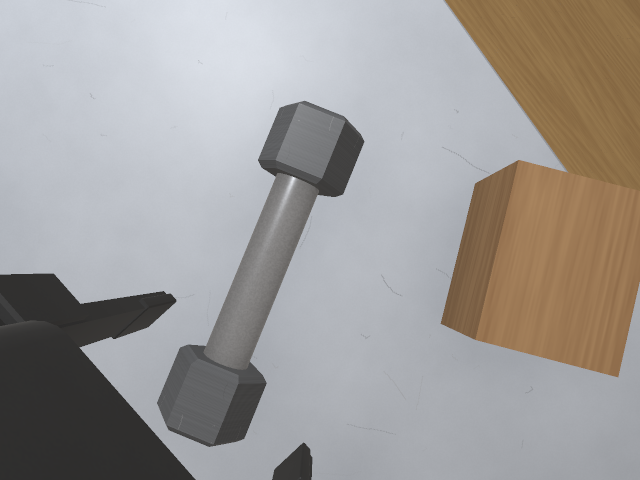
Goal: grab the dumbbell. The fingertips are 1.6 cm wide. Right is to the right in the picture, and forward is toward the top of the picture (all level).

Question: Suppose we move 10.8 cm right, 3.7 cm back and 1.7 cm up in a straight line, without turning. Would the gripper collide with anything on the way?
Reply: No.
